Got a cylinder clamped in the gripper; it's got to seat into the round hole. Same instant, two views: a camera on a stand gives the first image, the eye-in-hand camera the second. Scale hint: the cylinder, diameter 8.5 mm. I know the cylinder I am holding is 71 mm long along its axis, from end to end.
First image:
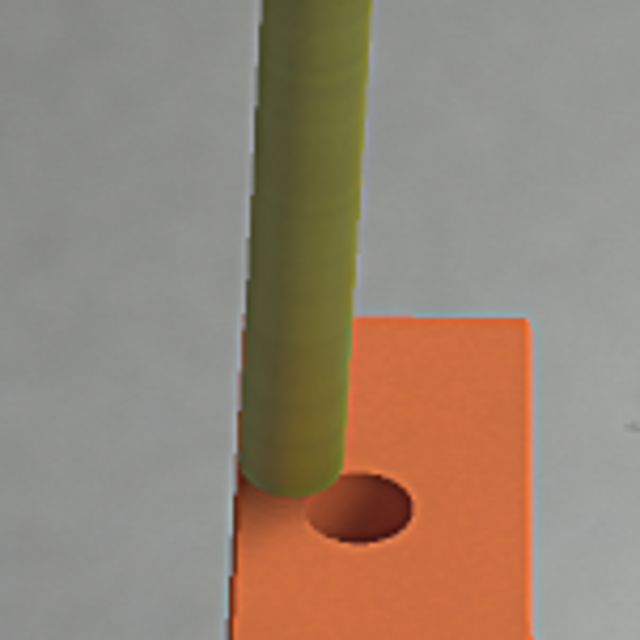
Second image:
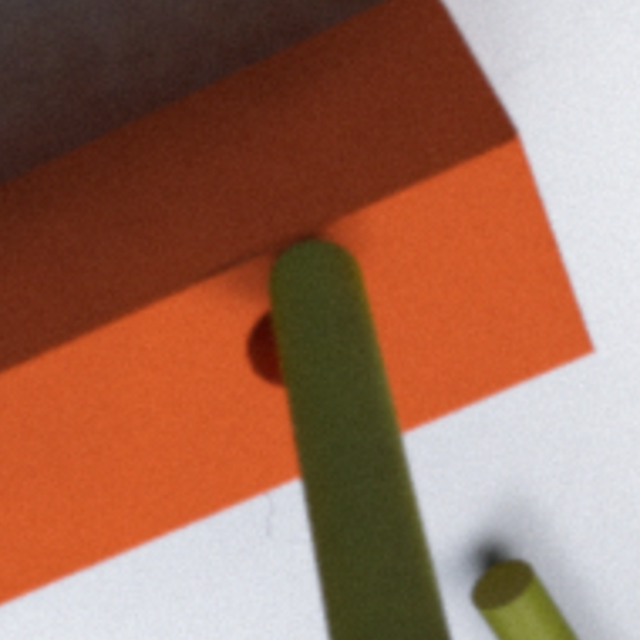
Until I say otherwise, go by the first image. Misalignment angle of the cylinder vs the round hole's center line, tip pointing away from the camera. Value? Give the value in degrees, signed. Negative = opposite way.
3.3
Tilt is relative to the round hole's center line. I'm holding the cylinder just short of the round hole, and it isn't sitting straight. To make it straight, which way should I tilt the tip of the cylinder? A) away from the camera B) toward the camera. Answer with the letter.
B
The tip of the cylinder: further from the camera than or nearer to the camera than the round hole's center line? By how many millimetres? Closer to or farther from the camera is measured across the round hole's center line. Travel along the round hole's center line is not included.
4 mm further
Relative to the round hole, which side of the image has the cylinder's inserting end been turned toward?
Left
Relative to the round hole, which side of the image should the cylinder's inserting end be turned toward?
Right
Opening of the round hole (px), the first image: (358, 508)
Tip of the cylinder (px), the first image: (291, 460)
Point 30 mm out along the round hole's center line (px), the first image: (364, 208)
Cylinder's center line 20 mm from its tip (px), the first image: (301, 272)
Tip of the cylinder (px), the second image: (315, 283)
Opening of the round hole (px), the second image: (293, 345)
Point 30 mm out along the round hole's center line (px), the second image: (344, 521)
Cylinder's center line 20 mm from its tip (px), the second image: (340, 405)
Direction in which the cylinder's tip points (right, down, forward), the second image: [-0.02, -0.66, 0.75]
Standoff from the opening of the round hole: 1 mm
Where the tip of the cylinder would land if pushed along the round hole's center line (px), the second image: (312, 276)
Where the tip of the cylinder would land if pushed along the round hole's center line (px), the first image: (290, 473)
